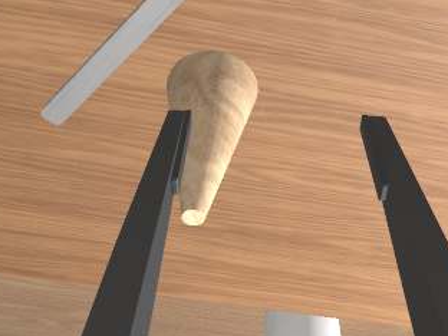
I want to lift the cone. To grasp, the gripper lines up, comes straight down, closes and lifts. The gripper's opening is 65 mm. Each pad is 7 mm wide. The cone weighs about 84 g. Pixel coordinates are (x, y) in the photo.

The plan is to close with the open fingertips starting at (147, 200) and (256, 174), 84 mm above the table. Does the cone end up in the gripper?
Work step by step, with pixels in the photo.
Way in: clear.
The fingers overlap it by 22 mm from their tips.
Width at the pads: 21 mm
Once gripped, the pads press on it about 15° from head-on.
Weight: about 84 g
Center of mass: (207, 119), 4 mm horizontally from the middle of where it's gripped
The pads can hold that.
Answer: Yes.
